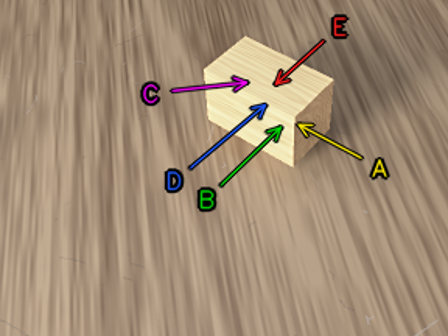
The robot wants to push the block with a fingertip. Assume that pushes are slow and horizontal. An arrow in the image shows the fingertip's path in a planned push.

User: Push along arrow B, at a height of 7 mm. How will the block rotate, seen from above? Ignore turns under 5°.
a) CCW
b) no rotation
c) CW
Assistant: a
